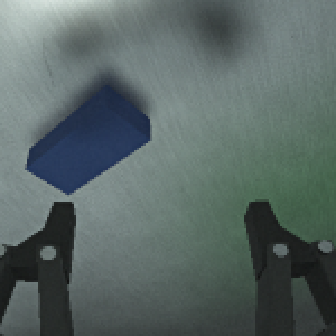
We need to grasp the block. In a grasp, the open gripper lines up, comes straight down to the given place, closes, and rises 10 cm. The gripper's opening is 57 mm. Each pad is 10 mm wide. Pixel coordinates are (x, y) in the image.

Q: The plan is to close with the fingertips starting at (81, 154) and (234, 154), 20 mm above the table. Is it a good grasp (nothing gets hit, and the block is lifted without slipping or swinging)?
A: No.
